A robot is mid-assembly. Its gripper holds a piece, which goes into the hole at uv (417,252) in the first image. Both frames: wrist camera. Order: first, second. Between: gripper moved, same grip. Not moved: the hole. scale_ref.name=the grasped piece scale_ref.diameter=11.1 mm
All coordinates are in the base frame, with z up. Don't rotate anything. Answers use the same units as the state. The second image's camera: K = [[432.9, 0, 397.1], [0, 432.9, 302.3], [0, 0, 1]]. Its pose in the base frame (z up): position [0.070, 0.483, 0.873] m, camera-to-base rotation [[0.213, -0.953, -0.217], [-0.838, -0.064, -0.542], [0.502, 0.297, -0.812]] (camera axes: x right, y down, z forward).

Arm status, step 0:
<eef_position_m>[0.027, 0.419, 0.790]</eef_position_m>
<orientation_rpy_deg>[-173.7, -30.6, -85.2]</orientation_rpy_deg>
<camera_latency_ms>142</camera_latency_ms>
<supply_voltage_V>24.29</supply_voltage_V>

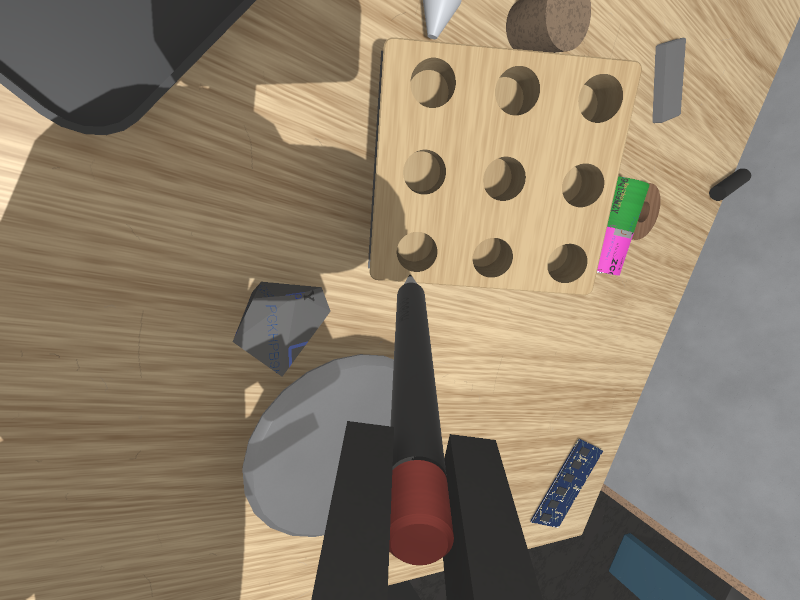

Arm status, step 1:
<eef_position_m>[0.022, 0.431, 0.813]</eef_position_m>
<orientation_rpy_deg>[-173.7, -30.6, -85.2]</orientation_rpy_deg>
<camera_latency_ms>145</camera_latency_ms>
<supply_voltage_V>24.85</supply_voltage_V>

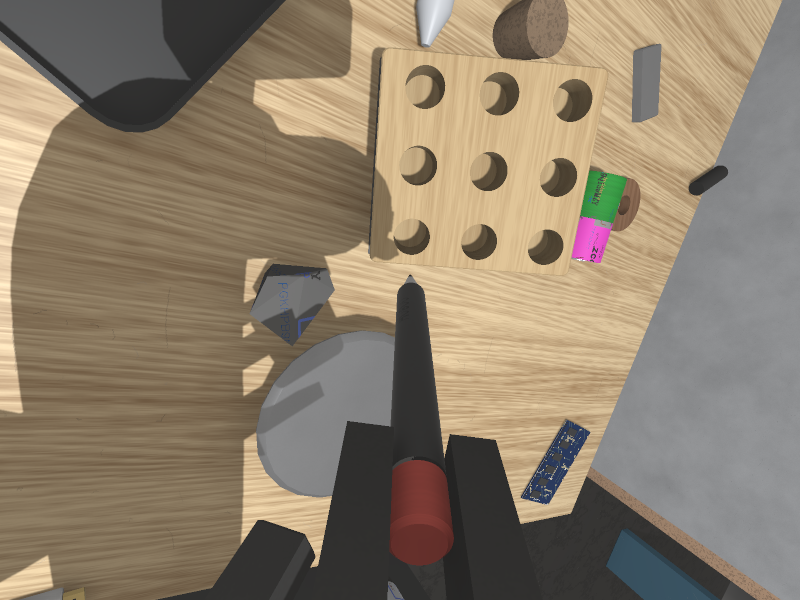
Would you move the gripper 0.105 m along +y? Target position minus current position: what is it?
[0.000, 0.105, 0.000]
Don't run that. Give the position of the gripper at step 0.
[0.027, 0.419, 0.790]
